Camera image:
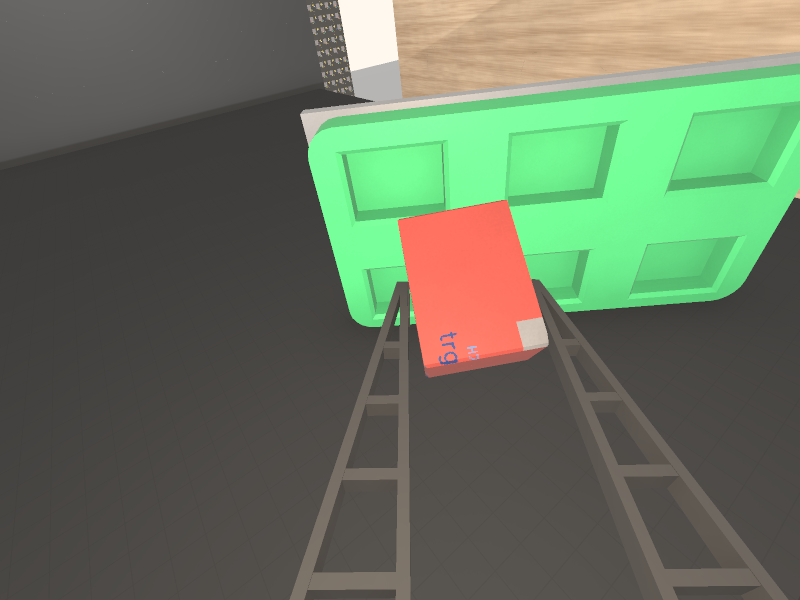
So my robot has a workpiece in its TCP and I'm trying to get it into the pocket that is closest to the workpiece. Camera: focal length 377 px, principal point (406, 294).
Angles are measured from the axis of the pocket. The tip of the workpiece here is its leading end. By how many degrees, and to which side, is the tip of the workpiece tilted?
7° to the left
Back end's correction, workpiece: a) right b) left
b
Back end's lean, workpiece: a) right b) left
a
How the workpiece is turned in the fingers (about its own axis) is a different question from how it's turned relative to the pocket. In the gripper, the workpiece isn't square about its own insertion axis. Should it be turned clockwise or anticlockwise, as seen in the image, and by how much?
clockwise, 3°
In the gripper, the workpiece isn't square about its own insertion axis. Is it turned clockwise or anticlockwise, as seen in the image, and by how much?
anticlockwise, 3°
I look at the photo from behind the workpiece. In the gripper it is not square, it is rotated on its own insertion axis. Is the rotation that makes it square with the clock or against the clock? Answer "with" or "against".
with
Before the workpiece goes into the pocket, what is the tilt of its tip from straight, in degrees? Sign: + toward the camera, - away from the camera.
+31°
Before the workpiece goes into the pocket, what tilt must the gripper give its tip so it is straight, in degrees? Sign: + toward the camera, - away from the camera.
-31°
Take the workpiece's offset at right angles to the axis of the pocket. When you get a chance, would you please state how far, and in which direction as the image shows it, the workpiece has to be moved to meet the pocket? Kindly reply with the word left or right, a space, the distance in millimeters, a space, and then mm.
left 19.7 mm
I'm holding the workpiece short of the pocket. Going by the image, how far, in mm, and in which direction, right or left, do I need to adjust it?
19.7 mm, left
